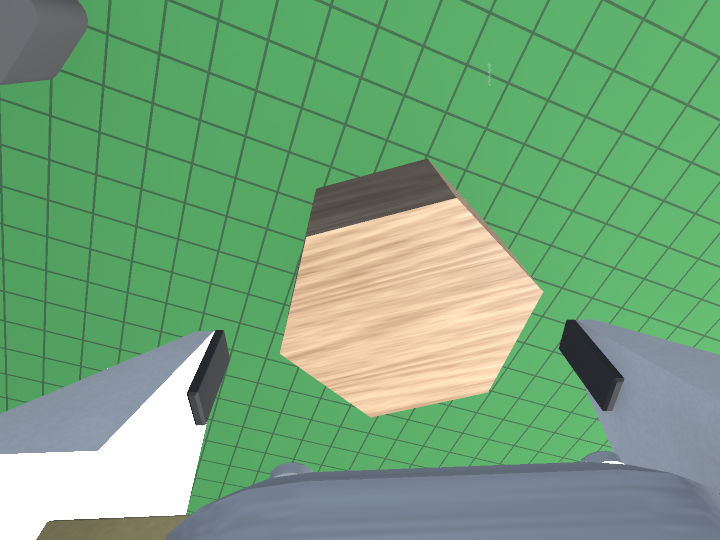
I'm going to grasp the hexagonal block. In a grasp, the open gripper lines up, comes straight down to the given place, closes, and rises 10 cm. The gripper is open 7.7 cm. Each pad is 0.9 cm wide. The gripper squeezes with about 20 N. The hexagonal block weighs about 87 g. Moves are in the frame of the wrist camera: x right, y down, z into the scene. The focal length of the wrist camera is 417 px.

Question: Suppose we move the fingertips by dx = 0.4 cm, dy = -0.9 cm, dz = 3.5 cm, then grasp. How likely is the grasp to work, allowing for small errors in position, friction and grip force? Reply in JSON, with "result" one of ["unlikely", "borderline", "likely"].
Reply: {"result": "likely"}

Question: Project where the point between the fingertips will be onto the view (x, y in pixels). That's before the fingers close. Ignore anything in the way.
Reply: (399, 292)

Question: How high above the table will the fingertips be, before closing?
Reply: 2.3 cm

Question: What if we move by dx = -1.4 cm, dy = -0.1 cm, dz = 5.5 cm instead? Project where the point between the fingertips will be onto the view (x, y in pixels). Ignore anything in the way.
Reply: (343, 312)

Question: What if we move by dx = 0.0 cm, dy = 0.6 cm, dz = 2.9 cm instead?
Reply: (387, 341)
